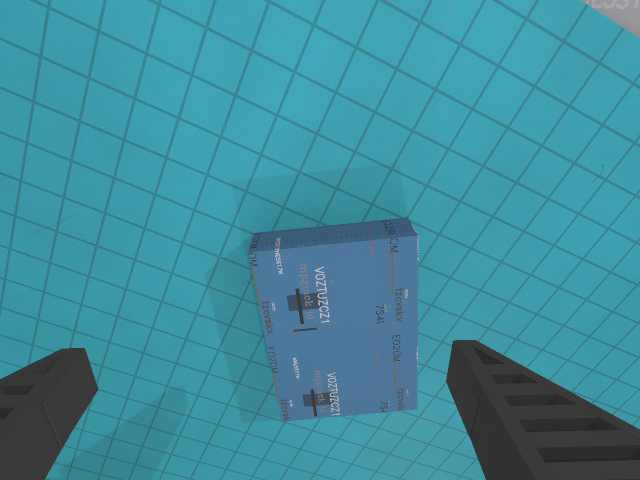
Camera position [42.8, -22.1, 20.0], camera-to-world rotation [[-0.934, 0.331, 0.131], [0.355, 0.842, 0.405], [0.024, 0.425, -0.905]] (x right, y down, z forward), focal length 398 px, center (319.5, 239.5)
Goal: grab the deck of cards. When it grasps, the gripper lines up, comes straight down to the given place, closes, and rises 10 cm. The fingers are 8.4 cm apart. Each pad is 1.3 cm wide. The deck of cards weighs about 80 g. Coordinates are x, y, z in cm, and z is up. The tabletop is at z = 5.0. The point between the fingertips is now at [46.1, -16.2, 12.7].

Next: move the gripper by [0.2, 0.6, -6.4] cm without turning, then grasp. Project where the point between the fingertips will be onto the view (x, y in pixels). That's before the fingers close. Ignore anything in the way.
[287, 259]

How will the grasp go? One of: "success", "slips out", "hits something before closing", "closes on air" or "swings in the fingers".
hits something before closing
